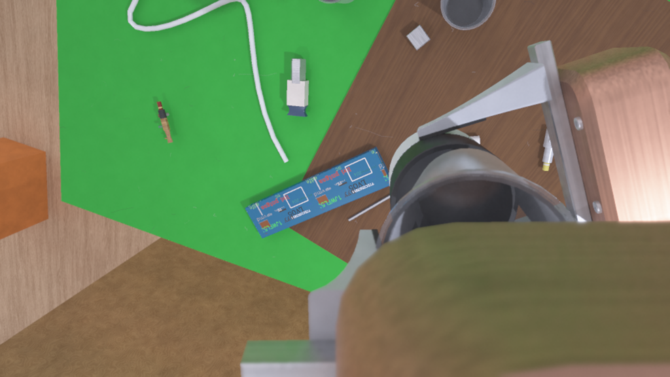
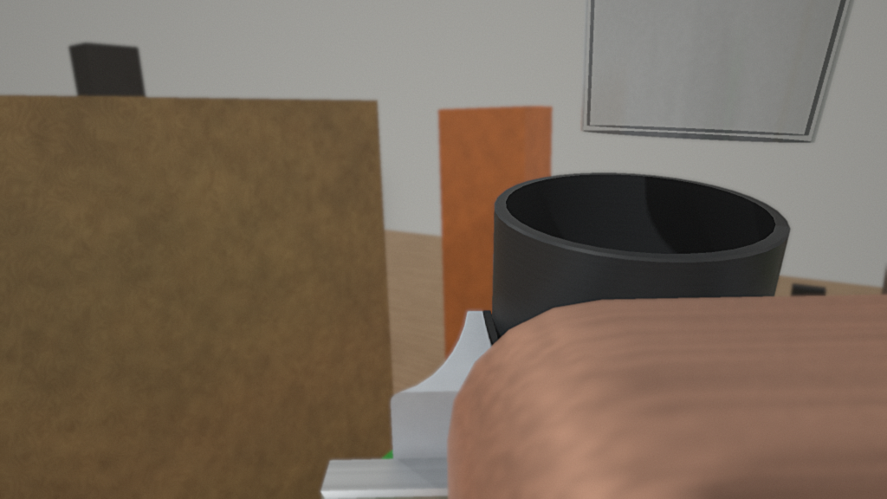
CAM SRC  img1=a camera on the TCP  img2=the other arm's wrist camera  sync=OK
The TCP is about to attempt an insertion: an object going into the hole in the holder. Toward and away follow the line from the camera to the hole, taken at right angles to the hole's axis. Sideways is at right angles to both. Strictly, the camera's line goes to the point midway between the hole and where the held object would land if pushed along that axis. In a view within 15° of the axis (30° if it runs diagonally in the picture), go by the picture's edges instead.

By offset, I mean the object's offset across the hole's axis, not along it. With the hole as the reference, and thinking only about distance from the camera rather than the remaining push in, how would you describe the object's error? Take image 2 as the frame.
Closer to the camera than the target

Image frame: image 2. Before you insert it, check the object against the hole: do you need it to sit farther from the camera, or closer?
Farther

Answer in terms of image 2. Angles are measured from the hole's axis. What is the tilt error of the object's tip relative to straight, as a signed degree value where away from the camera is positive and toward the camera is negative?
-8°

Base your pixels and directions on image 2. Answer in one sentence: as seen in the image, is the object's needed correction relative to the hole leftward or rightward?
Its needed correction is leftward.

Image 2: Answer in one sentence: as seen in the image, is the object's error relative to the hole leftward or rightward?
Its error is rightward.

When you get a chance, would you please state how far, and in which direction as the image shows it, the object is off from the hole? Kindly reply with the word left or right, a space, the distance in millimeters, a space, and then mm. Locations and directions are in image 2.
right 8 mm
